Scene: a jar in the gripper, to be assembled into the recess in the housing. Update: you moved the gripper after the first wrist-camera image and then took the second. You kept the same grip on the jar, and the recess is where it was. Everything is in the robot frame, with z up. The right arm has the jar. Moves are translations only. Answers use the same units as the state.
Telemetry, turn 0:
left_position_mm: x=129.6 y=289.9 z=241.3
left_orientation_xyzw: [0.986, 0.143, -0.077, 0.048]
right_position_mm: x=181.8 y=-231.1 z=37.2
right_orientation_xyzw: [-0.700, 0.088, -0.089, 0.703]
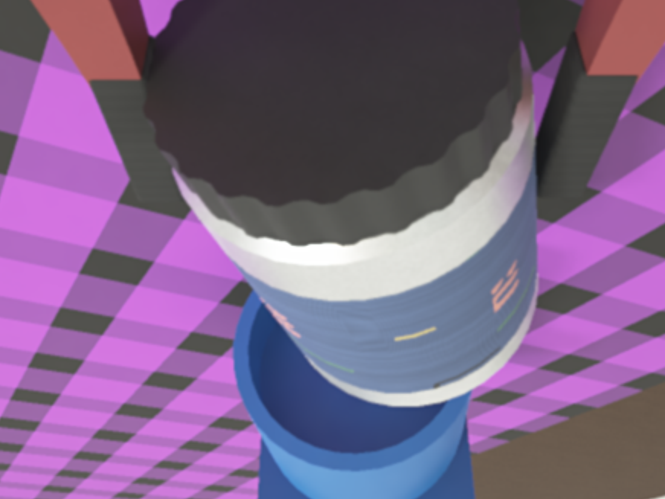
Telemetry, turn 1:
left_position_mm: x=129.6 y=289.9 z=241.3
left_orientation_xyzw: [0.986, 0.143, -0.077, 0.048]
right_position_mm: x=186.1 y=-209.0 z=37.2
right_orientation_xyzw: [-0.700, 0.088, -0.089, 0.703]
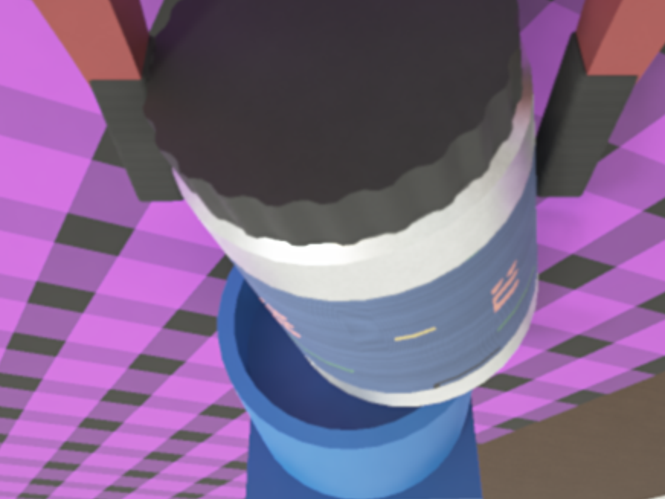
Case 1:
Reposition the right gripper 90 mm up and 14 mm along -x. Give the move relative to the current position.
x=-14.0 y=0.0 z=90.0
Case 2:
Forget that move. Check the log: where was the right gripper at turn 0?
x=181.8 y=-231.1 z=37.2
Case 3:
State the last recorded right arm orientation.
[-0.700, 0.088, -0.089, 0.703]
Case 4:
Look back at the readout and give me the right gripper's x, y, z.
x=186.1 y=-209.0 z=37.2
